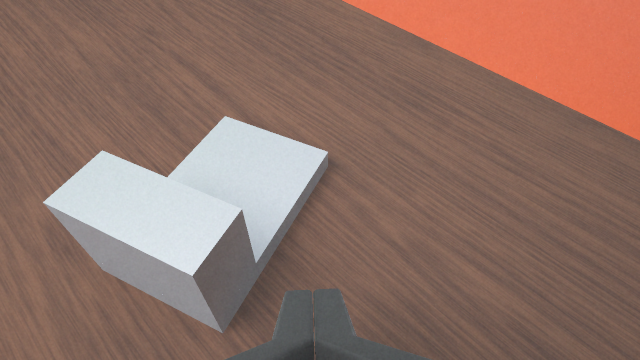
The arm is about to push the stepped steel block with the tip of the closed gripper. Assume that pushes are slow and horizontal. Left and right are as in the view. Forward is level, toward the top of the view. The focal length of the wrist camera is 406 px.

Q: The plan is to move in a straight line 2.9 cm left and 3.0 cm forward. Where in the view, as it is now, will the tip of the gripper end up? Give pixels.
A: (227, 235)

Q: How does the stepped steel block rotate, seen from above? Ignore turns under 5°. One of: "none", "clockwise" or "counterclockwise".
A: none
